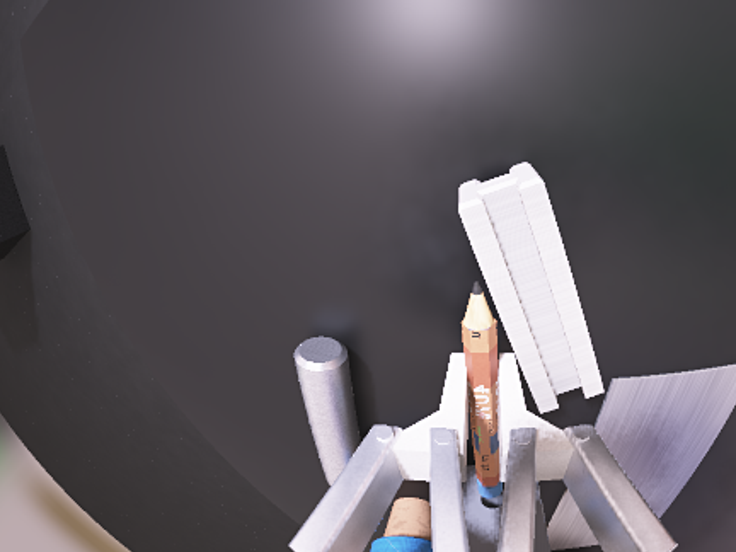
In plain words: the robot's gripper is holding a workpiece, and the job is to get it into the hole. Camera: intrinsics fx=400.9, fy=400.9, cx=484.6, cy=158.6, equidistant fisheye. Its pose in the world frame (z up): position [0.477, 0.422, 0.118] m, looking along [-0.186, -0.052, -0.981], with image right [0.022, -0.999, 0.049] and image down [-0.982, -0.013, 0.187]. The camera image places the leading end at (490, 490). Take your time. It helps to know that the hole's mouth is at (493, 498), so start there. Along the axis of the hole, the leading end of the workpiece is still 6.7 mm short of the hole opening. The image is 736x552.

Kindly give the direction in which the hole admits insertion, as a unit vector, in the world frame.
[-0.99, -0.11, 0.00]
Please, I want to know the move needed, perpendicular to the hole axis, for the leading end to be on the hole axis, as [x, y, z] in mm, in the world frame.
[0.1, -0.6, 0.8]
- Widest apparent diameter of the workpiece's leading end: 19 px
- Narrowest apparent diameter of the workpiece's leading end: 15 px
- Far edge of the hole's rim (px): (491, 489)
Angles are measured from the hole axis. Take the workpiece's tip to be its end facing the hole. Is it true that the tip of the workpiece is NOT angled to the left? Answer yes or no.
no
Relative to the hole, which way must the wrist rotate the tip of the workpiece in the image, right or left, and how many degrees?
Right, 2 degrees
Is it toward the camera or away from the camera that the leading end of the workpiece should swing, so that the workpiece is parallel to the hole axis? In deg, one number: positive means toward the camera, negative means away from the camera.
1
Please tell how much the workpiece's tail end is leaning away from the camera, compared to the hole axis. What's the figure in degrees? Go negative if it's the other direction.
-1
